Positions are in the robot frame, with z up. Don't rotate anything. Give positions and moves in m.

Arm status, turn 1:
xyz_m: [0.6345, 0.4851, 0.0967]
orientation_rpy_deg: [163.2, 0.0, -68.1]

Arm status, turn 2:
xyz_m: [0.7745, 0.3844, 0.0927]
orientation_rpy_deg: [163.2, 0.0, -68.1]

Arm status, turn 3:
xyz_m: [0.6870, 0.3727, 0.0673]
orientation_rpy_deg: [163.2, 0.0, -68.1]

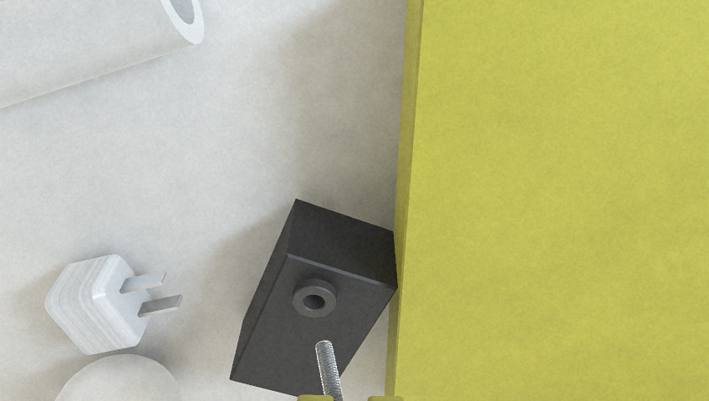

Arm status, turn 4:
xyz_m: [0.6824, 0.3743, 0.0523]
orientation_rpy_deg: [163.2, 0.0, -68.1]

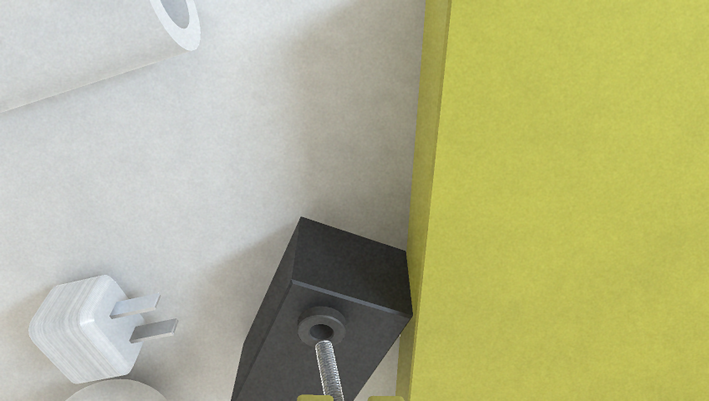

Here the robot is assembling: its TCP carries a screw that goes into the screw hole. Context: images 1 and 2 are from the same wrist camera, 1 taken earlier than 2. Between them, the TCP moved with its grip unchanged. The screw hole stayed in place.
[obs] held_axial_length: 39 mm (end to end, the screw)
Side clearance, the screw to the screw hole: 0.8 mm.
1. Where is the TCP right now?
[0.6824, 0.3743, 0.0523]
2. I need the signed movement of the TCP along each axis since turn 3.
[-0.0046, 0.0016, -0.0150]
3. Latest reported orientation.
[163.2, 0.0, -68.1]
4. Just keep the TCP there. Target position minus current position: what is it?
[0.0000, 0.0000, 0.0000]
